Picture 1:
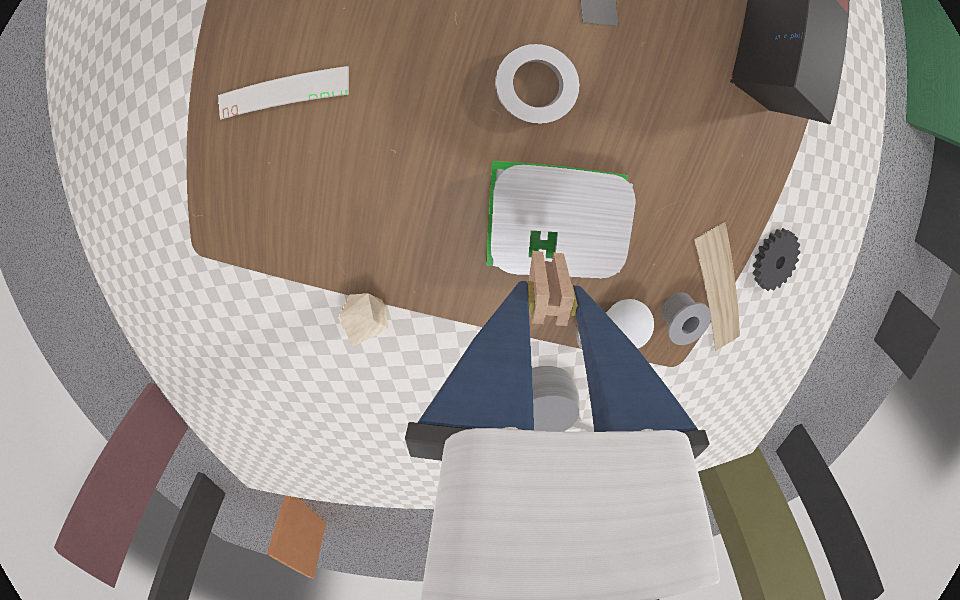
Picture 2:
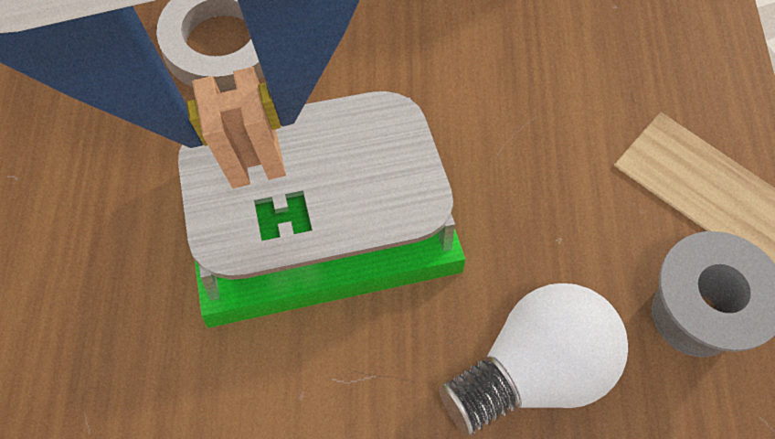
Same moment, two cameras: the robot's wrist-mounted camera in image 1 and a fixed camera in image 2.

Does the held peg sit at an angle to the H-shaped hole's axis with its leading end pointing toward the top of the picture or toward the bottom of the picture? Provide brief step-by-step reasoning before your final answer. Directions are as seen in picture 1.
Leading end at (546, 265)
30 mm back along its center line: (551, 305)
If it were straight, that would be at (561, 288)
The difference has a component of 17.8 px toward the bottom of the picture
At about 2.36 px/mm, that's 17.8 / 2.36 = 7.5 mm
Its back end leans asin(7.5 / 30) = 14° that way, so its leading end points toward the top of the picture
Final answer: Up
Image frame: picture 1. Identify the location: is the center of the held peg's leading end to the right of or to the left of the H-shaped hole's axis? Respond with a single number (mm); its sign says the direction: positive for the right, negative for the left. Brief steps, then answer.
Leading end at (546, 265), H-shaped hole at (543, 244)
Gap along the axis ≈ 31.0 mm
Pushed straight in, it lands at (534, 247)
Its miss has a component of 8.1 px to the left
Scale that way ≈ 1.77 px/mm
Offset = 8.1 / 1.77 = 4.6 mm
Final answer: -4.6
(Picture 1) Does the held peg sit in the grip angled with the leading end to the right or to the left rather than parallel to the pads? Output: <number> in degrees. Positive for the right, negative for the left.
0
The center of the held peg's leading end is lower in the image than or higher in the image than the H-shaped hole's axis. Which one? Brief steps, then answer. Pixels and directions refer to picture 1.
Leading end at (546, 265), H-shaped hole at (543, 244)
Gap along the axis ≈ 31.0 mm
Pushed straight in, it lands at (534, 247)
Its miss has a component of 3.2 px toward the bottom of the picture
Scale that way ≈ 1.75 px/mm
Offset = 3.2 / 1.75 = 1.8 mm
Final answer: Lower
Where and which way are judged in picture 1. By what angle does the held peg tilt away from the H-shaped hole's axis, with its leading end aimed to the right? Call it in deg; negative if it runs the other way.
5
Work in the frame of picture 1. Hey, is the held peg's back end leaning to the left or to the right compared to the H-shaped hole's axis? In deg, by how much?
5 degrees left
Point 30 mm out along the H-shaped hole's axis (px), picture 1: (555, 260)
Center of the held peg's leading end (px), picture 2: (254, 158)
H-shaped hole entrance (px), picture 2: (282, 215)
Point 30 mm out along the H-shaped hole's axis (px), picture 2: (270, 151)
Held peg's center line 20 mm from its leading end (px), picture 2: (239, 125)
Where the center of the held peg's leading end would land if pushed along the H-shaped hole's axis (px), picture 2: (269, 223)
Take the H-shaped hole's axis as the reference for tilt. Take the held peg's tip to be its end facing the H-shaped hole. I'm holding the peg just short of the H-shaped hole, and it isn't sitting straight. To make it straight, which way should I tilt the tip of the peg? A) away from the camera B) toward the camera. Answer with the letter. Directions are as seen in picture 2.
B
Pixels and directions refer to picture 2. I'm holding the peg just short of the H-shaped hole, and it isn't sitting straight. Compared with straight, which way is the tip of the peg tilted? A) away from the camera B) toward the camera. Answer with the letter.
A
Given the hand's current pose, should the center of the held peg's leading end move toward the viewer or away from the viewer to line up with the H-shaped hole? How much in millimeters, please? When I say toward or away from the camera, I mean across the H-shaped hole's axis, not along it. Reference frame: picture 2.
2.0 mm away
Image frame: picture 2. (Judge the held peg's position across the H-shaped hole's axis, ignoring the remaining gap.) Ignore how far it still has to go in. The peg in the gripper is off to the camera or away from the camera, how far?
To the camera, 2.0 mm.
